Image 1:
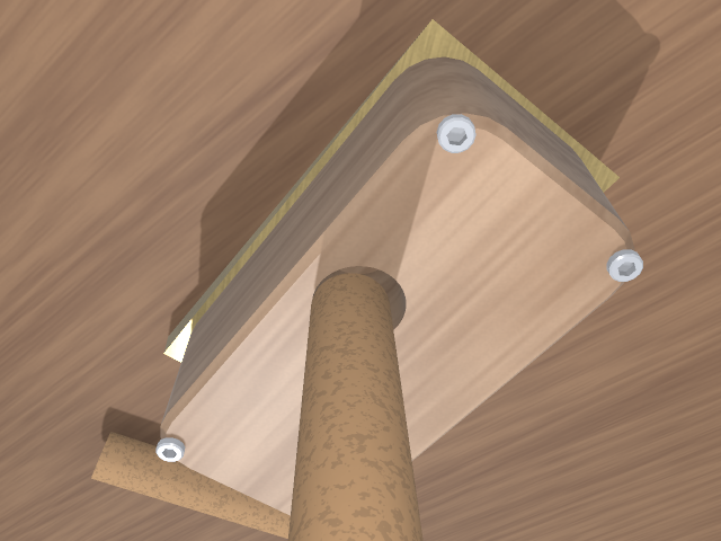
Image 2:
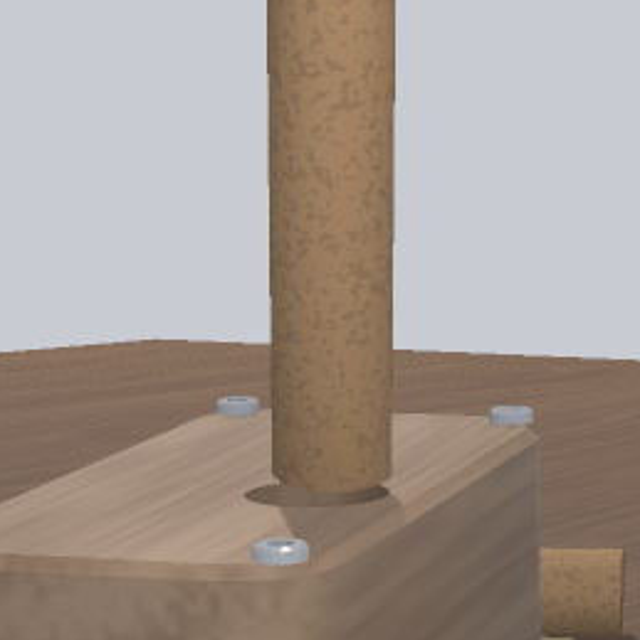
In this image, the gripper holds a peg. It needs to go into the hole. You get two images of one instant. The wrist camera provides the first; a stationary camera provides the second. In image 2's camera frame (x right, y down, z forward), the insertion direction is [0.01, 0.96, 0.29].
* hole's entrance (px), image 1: [359, 305]
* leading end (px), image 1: [350, 309]
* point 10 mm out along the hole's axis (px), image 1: [359, 337]
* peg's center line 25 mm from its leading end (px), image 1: [352, 381]
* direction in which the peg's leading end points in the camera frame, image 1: [-0.02, -0.40, 0.91]
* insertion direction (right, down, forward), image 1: [0.00, -0.55, 0.83]
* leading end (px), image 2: [331, 471]
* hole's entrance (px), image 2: [317, 493]
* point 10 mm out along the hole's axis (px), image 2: [314, 416]
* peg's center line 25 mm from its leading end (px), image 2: [331, 282]
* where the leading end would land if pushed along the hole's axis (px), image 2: [332, 494]
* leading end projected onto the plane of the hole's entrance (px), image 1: [350, 300]
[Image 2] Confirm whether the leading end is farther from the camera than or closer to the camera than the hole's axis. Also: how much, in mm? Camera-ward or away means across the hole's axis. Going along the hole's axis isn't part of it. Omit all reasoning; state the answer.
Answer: 0.8 mm closer
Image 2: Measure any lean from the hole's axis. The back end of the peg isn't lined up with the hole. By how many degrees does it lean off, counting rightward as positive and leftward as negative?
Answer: +2°
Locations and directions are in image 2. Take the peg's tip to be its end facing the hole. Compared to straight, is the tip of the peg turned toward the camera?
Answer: No
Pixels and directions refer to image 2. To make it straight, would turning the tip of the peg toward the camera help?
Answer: Yes
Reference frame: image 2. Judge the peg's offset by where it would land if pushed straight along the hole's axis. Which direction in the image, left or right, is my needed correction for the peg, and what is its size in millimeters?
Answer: Left, 2.0 mm
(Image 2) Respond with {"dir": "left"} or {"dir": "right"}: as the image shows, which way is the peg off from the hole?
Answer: {"dir": "right"}
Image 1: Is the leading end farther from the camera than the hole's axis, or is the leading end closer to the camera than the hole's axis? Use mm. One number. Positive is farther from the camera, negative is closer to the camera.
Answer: -1.3
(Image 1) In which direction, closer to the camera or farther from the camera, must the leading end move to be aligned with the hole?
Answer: farther
